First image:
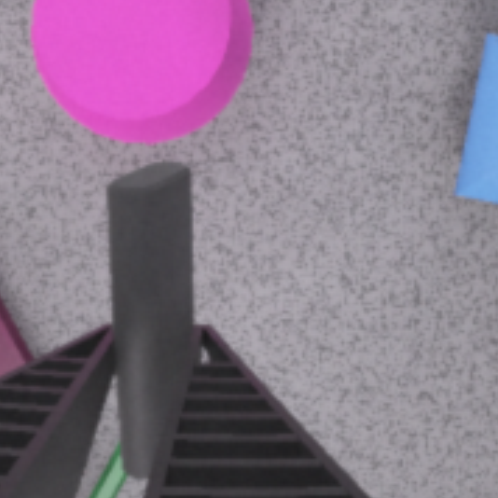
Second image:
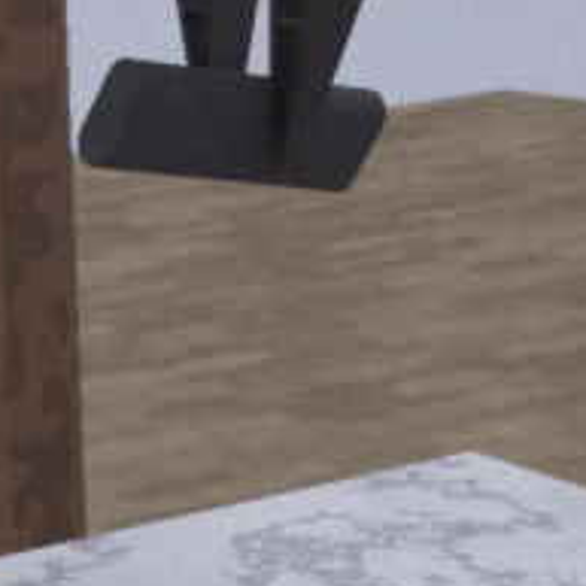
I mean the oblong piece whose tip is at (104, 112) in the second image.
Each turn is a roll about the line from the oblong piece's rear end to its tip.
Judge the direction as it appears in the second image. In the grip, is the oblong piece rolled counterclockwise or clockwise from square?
clockwise
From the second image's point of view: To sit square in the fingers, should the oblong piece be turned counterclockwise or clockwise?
counterclockwise
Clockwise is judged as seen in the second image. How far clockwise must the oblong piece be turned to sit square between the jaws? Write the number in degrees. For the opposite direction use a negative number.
-24
